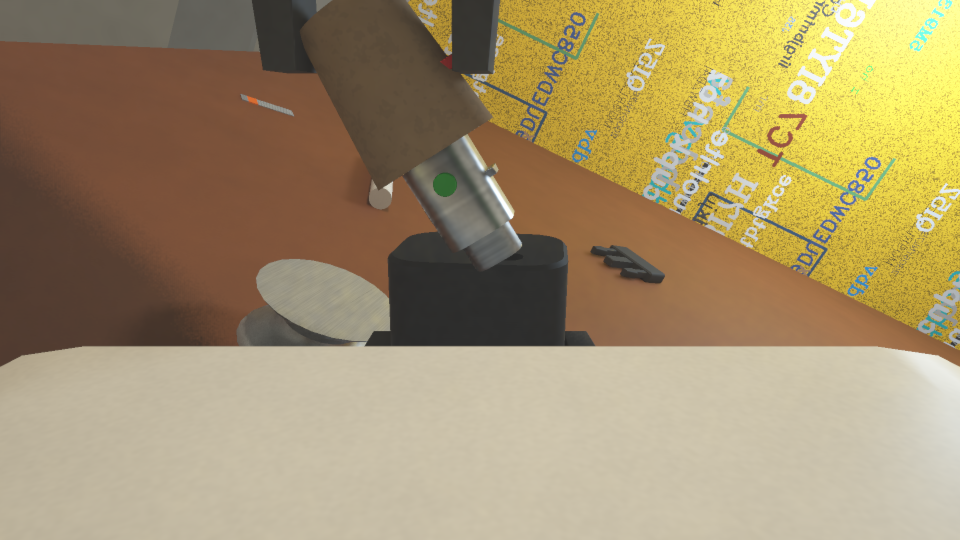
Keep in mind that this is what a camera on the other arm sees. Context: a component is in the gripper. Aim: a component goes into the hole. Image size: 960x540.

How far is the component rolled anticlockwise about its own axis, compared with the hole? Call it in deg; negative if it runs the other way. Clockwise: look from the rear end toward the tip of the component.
1
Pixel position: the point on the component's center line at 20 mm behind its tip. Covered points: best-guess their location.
(432,149)
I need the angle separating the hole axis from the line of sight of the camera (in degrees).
76
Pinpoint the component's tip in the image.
(500,258)
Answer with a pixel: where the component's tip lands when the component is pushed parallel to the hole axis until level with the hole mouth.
(499,272)
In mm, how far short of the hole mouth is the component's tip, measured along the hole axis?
2.3 mm
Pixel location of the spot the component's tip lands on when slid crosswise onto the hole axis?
(499,243)
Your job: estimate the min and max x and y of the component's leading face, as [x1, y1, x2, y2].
[478, 245, 521, 271]
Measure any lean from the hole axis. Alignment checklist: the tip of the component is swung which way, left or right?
right
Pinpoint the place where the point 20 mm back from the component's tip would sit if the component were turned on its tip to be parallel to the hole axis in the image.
(501,129)
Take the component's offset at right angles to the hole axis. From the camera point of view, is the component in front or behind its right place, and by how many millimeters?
In front, 10.3 mm
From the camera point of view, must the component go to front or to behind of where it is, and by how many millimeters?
To behind, 10.3 mm
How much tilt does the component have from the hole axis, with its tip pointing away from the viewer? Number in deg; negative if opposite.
-1
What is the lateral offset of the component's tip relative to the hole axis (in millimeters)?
10.3
